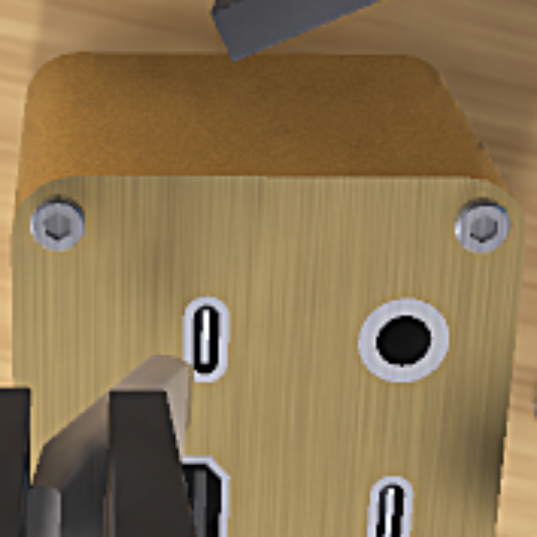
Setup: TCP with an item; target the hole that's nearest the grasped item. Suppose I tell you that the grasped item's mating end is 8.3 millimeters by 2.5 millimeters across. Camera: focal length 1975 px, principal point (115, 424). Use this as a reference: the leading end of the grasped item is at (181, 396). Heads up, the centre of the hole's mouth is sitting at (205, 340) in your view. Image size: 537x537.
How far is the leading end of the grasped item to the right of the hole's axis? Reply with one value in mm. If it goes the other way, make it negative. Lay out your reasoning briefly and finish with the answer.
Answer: Tip at (181, 396), hole at (205, 340)
Gap along the axis ≈ 16.7 mm
Pushed straight in, it lands at (175, 337)
Its miss has a component of 29.4 px to the left
Scale that way ≈ 8.43 px/mm
Offset = 29.4 / 8.43 = 3.5 mm
So: -3.5

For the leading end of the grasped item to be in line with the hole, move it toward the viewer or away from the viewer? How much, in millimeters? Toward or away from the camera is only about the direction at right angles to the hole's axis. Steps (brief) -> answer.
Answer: Tip at (181, 396), hole at (205, 340)
Gap along the axis ≈ 16.7 mm
Pushed straight in, it lands at (175, 337)
Its miss has a component of 6.0 px toward the viewer
Scale that way ≈ 7.75 px/mm
Offset = 6.0 / 7.75 = 0.8 mm
So: Away, 0.8 mm

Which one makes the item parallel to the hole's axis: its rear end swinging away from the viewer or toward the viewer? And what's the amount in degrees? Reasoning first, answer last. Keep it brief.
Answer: Tip at (181, 396)
30 mm back along its center line: (99, 474)
If it were straight, that would be at (194, 524)
The difference has a component of 51.8 px toward the viewer
At about 9.11 px/mm, that's 51.8 / 9.11 = 5.7 mm
Its rear end leans asin(5.7 / 30) = 11° that way, so its tip points away from the viewer
So: Away, 11°

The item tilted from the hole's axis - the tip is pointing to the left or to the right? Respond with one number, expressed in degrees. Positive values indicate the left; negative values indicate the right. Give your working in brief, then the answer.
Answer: Tip at (181, 396)
30 mm back along its center line: (99, 474)
If it were straight, that would be at (194, 524)
The difference has a component of 89.2 px to the left
At about 10.27 px/mm, that's 89.2 / 10.27 = 8.7 mm
Its rear end leans asin(8.7 / 30) = 17° that way, so its tip points to the right
So: -17
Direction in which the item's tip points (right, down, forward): [0.30, -0.27, 0.92]
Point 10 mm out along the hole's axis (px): (210, 374)
